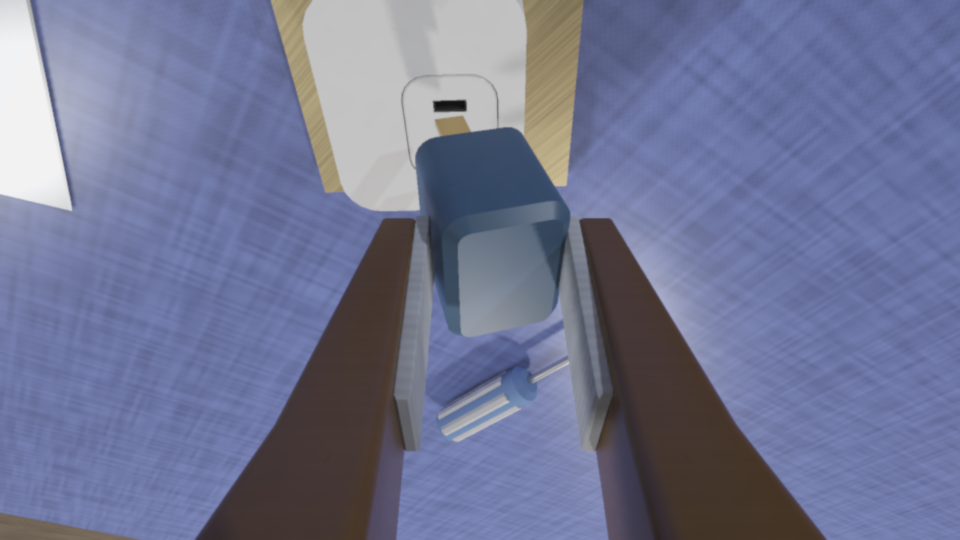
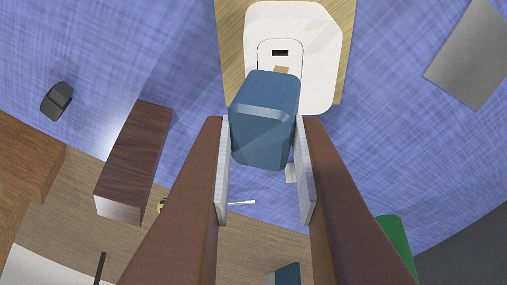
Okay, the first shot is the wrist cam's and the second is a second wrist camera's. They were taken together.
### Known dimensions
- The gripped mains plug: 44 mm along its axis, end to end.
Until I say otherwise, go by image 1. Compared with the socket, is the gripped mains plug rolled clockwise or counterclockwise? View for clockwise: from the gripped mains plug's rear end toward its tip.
clockwise

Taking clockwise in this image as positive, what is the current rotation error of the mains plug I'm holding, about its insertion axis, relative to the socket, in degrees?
+2°

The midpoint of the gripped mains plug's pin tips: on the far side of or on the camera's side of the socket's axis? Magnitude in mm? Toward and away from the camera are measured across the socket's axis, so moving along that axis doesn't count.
camera's side, 2.3 mm

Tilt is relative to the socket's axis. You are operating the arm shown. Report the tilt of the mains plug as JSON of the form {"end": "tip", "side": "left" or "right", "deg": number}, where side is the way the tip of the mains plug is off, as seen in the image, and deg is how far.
{"end": "tip", "side": "left", "deg": 15}

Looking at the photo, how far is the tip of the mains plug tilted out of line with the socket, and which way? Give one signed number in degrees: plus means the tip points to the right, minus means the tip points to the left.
-15°
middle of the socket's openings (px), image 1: (451, 130)
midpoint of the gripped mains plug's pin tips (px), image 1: (449, 145)
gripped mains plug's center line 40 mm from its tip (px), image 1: (501, 265)
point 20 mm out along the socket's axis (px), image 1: (448, 178)
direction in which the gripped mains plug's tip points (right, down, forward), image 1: [-0.26, -0.68, 0.69]
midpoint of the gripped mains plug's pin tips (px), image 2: (281, 79)
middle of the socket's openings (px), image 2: (280, 64)
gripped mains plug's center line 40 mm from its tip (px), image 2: (260, 135)
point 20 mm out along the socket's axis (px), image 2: (283, 86)
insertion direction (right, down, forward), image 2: [0.00, -0.70, 0.71]
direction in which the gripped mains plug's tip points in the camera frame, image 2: [0.26, -0.67, 0.69]
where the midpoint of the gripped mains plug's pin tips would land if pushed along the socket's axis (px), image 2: (279, 68)
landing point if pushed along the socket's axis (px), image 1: (451, 121)
